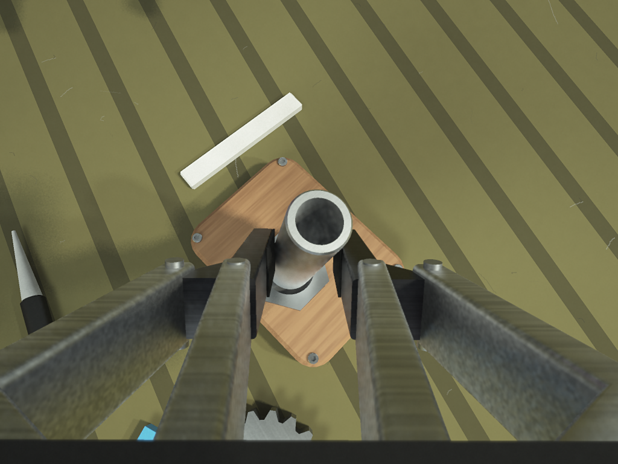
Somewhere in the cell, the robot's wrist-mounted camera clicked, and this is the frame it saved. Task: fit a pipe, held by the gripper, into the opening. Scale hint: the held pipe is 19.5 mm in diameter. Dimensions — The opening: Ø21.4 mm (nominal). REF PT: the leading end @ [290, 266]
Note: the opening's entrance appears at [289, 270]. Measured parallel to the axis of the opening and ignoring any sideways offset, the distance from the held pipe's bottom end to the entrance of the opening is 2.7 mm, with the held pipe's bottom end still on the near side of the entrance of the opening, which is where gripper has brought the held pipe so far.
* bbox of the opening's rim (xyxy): [265, 246, 313, 294]
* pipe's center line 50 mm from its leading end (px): [309, 236]
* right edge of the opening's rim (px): [313, 270]
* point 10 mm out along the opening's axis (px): [289, 265]
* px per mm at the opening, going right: 2.3
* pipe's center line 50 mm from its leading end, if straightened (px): [285, 235]
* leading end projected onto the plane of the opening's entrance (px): [290, 268]

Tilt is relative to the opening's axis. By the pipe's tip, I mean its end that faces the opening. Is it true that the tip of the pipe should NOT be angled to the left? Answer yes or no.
yes

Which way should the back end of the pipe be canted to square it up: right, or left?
It should be canted left.

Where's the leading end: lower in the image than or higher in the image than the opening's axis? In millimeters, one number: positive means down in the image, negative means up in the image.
-1

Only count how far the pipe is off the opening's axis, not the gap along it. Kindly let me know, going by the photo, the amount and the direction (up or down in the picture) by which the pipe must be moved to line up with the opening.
Down, 1 mm
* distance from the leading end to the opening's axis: 1 mm
